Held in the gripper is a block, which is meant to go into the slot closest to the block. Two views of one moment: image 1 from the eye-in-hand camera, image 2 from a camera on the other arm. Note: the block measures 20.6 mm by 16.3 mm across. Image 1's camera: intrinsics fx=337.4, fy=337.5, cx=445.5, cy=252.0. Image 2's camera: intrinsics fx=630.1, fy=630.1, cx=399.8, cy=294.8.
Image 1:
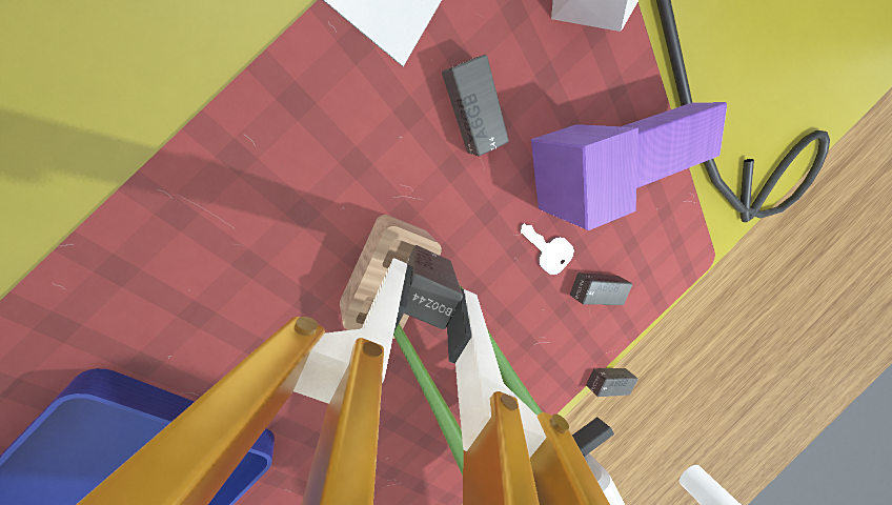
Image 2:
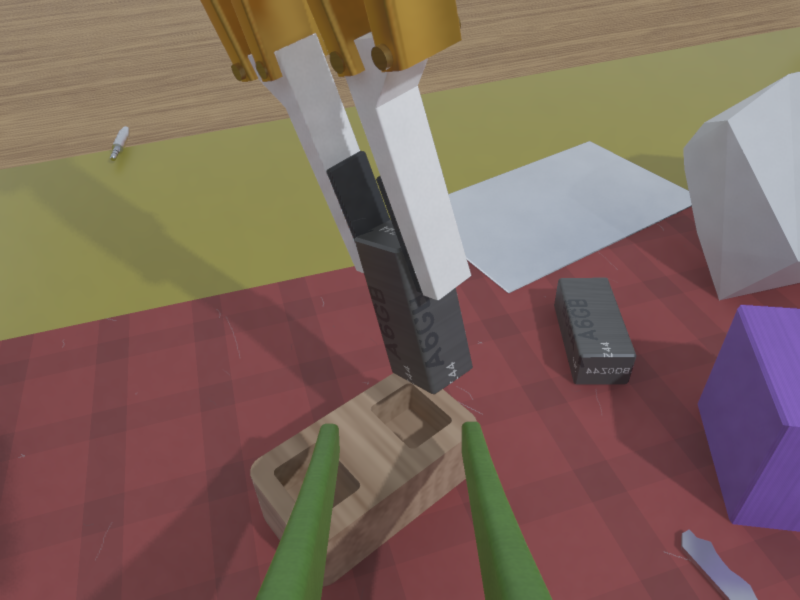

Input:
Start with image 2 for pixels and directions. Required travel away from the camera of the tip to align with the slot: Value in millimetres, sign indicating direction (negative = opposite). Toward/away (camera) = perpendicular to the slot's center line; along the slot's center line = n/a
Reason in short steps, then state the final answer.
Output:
Image 2: tip at [432, 371], slot at [410, 414]
Image 1: tip at [426, 266], slot at [405, 258]
Let g be the gap along the axis, d the offset away from image 2's camera, and s the offset to the right in image 2
s ≈ 6.8 mm
In image 2 it looks 12.5 mm out along the axis: 0.63 g + 0.78 d - 0.02 s = 12.5
In image 1 it looks 9.2 mm out along the axis: 0.45 g - 0.89 d + 0.09 s = 9.2
Solving: g = 19.7 mm, d = 0.3 mm
Answer: -0.3
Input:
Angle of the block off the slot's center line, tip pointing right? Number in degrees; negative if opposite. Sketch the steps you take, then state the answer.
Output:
Tip at [432, 371]
30 mm back along its center line: [409, 283]
If it were straight, that would be at [432, 294]
The difference has a component of 22.2 px left
At about 3.66 px/mm, that's 22.2 / 3.66 = 6.1 mm
Its rear end leans asin(6.1 / 30) = 12° that way, so its tip points right
Answer: +12
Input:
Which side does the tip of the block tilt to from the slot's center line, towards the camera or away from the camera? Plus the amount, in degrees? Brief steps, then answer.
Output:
If it were straight, the block would be seen about 43° from end-on
It's seen about 57° from end-on
Its rear end leans 57 - 43 = 14° away from the camera, so its tip points towards the camera
Answer: 14° towards
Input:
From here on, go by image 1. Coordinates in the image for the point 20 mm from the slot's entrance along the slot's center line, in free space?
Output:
[415, 273]
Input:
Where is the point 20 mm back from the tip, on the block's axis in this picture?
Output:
[428, 280]
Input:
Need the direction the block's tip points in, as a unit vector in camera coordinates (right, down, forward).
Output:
[-0.08, -0.26, 0.96]
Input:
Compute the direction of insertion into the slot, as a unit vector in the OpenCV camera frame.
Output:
[-0.35, -0.36, 0.86]
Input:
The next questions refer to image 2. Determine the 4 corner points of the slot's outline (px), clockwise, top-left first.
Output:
[368, 408], [409, 381], [454, 420], [412, 450]
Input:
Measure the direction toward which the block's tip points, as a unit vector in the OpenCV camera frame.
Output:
[0.23, 0.87, 0.44]
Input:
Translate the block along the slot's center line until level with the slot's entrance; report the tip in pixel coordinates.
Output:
[432, 413]
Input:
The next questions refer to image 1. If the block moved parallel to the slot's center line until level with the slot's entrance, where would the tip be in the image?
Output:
[416, 252]
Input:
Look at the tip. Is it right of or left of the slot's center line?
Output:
right
